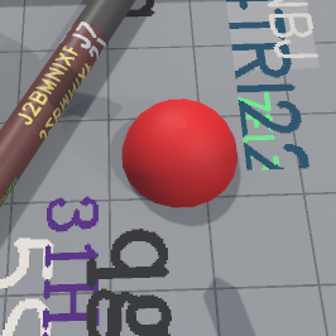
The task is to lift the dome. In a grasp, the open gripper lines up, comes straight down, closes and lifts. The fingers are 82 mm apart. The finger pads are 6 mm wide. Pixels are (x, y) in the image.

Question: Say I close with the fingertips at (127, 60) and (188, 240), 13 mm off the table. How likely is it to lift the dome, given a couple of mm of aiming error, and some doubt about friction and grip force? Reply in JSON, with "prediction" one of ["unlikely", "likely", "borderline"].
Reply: {"prediction": "borderline"}
